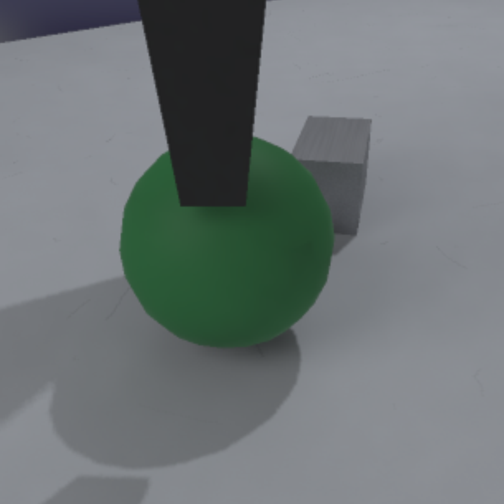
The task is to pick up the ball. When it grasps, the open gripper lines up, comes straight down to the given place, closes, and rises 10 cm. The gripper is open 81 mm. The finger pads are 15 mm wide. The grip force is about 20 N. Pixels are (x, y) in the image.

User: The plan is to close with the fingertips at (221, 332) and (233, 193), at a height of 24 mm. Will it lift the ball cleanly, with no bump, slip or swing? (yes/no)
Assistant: yes
